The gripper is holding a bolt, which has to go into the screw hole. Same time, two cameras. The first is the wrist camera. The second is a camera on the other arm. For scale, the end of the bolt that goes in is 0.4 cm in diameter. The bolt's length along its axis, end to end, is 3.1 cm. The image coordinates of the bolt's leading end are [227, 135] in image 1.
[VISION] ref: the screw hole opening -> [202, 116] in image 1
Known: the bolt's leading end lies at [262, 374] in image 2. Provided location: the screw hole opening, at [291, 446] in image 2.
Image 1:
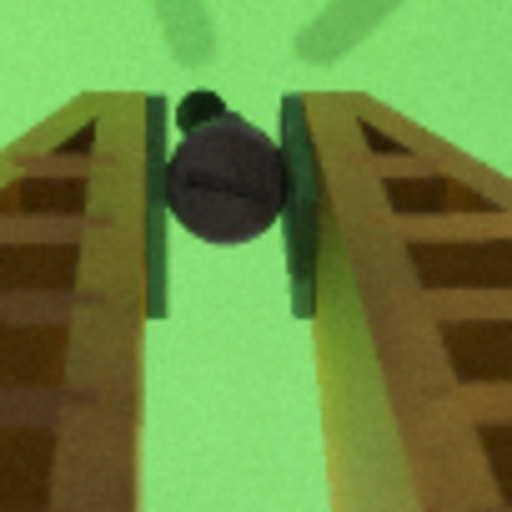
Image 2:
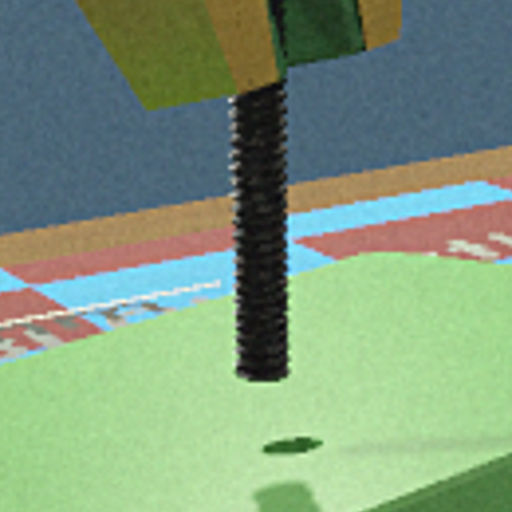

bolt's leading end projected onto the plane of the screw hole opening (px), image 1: [226, 117]

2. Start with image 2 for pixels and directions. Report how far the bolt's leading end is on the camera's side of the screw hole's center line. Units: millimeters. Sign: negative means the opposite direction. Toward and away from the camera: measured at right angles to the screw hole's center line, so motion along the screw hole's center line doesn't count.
1.5
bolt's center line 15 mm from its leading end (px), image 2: [259, 160]

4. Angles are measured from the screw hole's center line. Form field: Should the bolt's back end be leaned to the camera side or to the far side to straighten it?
The back end should be leaned 5° to the far side.

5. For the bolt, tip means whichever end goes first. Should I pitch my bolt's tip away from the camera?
No.
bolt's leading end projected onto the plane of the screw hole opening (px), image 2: [275, 454]
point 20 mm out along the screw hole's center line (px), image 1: [203, 187]
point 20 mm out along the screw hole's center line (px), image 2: [246, 163]
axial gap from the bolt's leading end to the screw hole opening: 5.8 mm

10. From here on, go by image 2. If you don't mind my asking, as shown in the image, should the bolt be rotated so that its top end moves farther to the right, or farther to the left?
Its top end should move 8° farther to the left.

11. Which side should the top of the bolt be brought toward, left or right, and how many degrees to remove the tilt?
Left, 8°

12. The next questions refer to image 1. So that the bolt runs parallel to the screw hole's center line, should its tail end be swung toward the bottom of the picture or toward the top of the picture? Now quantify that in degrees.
down, 9°

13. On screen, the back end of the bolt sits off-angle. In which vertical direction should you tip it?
Down
